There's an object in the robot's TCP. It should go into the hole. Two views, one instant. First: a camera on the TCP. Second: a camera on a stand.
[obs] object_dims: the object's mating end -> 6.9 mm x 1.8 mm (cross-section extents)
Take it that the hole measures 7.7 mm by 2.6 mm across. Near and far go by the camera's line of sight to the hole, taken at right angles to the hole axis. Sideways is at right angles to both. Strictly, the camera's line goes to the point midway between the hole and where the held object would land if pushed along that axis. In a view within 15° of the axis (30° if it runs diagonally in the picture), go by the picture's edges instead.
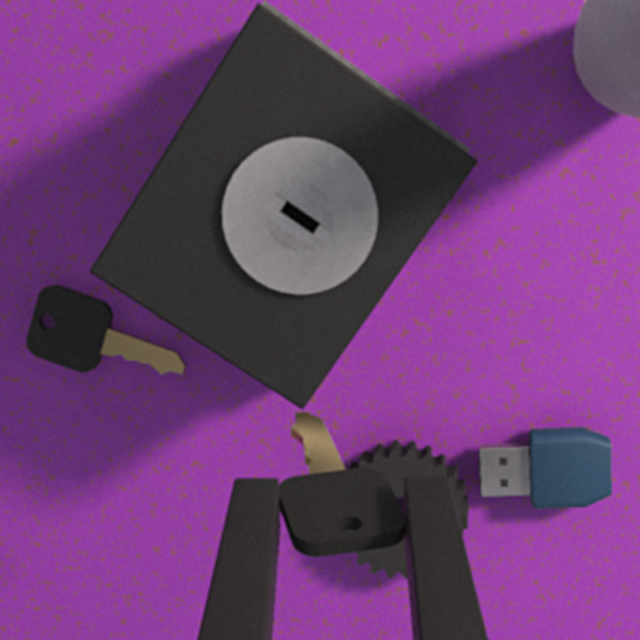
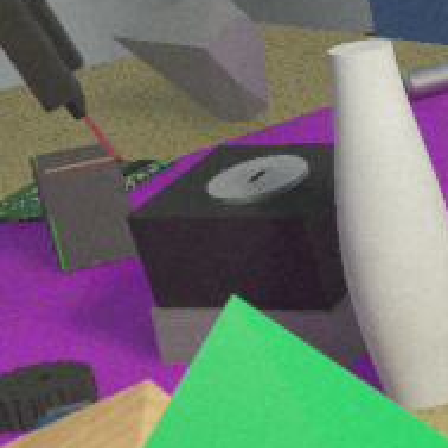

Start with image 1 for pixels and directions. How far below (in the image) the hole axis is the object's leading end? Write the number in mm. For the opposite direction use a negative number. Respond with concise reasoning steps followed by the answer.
Tip at (300, 416), hole at (300, 217)
Gap along the axis ≈ 14.8 mm
Pushed straight in, it lands at (301, 394)
Its miss has a component of 176.7 px down in the image
Scale that way ≈ 5.05 px/mm
Offset = 176.7 / 5.05 = 35.0 mm
So: 35.0
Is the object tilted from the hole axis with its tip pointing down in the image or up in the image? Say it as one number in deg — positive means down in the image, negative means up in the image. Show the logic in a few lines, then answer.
Tip at (300, 416)
30 mm back along its center line: (340, 510)
If it were straight, that would be at (295, 472)
The difference has a component of 42.5 px down in the image
At about 5.78 px/mm, that's 42.5 / 5.78 = 7.4 mm
Its rear end leans asin(7.4 / 30) = 14° that way, so its tip points up in the image
So: -14
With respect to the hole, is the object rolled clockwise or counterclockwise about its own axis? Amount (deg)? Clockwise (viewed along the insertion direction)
counterclockwise, 35°
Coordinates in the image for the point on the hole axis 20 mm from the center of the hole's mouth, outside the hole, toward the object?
(297, 231)
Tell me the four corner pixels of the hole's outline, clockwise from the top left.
(287, 200), (320, 223), (313, 234), (279, 211)
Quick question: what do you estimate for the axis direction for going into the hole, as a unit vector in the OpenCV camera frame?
[-0.02, -0.28, 0.96]
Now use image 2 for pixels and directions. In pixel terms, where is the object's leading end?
(121, 159)
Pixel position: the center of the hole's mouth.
(257, 176)
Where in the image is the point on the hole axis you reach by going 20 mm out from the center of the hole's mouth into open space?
(237, 112)
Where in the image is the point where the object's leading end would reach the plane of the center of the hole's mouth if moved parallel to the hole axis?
(137, 206)
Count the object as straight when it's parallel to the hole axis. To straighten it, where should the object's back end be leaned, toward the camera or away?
It should be leaned away from the camera.
